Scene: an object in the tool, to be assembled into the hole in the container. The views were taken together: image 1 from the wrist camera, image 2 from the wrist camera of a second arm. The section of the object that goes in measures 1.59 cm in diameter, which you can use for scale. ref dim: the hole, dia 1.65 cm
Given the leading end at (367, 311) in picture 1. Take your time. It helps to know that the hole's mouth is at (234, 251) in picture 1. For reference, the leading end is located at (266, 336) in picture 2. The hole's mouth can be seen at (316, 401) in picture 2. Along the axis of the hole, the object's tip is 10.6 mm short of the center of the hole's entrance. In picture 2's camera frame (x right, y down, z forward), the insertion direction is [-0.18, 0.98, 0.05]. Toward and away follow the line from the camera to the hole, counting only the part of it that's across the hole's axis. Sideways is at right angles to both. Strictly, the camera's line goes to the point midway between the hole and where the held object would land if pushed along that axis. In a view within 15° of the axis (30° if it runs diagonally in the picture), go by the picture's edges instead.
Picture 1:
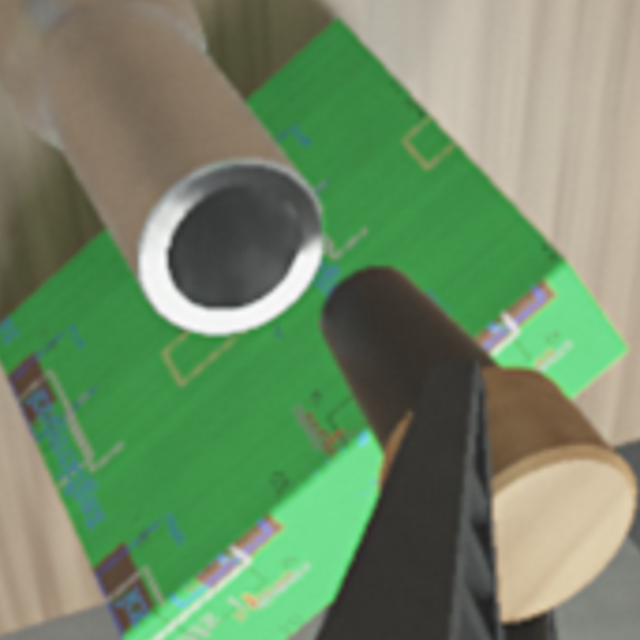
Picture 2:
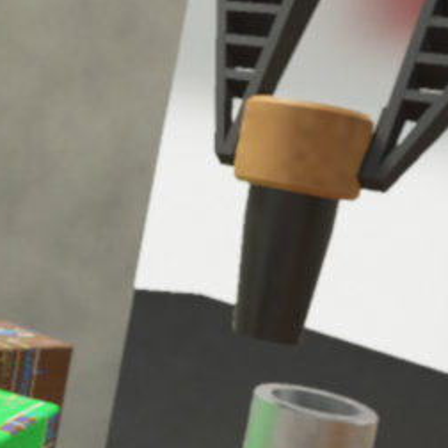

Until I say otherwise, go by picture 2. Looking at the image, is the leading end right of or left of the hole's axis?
Left
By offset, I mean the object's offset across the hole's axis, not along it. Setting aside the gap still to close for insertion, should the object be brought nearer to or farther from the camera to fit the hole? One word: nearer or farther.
farther
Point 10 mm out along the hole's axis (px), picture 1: (267, 299)
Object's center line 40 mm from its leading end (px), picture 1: (537, 538)
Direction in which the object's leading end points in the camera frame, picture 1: [-0.45, -0.67, 0.60]
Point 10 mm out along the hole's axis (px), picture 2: (326, 347)
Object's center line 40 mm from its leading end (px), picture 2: (309, 111)
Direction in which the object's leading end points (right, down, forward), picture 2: [-0.18, 0.98, 0.05]
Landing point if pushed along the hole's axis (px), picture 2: (254, 394)
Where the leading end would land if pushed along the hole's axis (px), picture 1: (330, 261)
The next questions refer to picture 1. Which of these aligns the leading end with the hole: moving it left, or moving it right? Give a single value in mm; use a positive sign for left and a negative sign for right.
8.3
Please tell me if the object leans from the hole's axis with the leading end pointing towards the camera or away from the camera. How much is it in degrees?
0.0°
